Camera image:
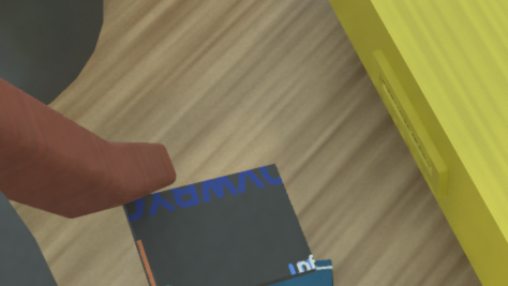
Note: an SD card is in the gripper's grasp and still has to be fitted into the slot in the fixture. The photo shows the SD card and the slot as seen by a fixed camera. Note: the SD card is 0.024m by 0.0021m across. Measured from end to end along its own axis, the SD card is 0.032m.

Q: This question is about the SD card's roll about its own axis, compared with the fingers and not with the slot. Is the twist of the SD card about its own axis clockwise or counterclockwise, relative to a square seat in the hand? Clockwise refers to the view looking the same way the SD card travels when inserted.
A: Counterclockwise

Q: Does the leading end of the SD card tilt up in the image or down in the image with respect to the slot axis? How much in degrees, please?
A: Down, 8°

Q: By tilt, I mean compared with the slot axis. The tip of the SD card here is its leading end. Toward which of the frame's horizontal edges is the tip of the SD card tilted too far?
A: Toward the bottom edge

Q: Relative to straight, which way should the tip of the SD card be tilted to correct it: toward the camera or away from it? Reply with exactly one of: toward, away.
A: toward

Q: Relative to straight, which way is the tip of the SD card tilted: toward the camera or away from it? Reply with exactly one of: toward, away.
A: away

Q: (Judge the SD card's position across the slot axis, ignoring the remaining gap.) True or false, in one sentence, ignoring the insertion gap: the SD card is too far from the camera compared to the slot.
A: False, it is not too far from the camera.

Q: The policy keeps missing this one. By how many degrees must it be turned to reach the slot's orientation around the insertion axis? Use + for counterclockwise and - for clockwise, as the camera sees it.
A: 6°

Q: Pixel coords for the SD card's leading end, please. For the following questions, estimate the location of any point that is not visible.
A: (295, 216)

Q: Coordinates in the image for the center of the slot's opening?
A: (404, 123)

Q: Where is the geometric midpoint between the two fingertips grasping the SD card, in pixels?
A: (169, 249)

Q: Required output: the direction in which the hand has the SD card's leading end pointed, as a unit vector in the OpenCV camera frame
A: [0.88, -0.17, 0.44]

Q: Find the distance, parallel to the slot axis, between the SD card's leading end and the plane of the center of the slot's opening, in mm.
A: 29.0 mm

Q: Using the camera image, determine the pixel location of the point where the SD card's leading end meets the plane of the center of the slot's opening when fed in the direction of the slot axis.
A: (424, 161)

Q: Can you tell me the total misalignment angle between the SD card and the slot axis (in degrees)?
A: 16°
